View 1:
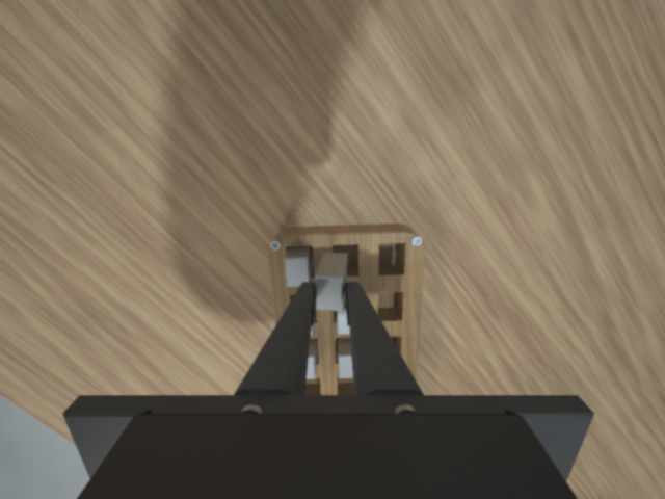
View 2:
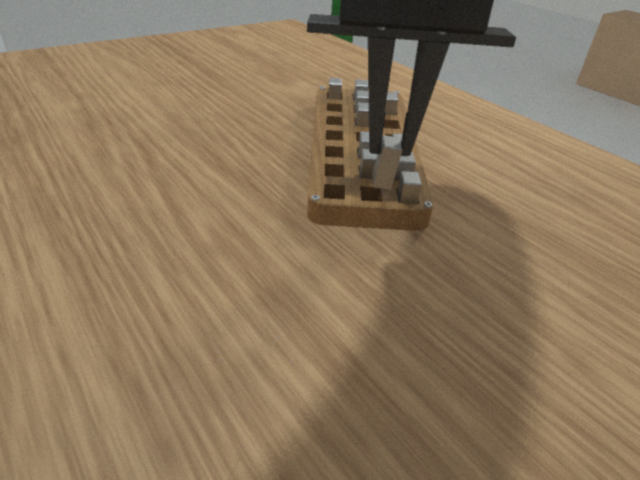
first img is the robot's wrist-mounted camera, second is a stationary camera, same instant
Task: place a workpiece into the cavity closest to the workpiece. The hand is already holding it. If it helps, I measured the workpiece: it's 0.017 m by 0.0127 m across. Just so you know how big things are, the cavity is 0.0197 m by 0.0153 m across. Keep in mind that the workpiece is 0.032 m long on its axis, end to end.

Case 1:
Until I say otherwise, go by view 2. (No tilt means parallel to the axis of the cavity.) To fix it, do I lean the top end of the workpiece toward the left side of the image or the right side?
Left side
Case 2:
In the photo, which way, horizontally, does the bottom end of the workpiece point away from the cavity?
Left
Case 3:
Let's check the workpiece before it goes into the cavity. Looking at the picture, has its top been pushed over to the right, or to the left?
Right
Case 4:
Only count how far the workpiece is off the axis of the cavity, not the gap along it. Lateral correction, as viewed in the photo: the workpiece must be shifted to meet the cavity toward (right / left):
Left
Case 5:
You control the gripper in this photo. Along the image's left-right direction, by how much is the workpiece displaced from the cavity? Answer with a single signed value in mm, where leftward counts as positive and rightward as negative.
-5.9 mm
